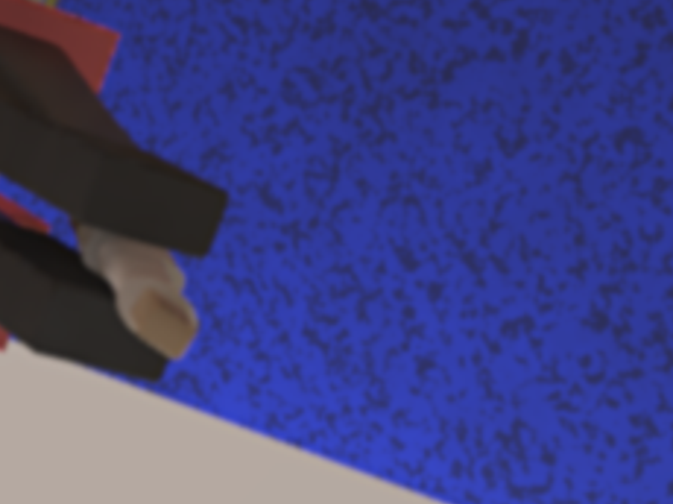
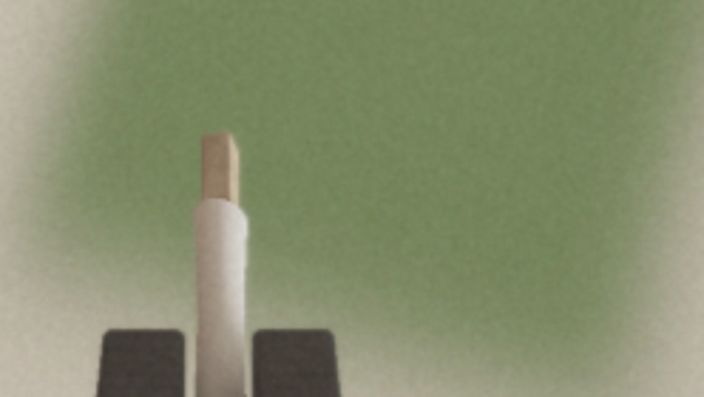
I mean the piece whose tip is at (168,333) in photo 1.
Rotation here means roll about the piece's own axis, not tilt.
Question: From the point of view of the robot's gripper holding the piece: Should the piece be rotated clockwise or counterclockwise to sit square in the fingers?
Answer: clockwise
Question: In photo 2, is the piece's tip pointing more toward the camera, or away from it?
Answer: away
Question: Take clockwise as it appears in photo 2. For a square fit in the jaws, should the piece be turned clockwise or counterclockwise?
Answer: clockwise
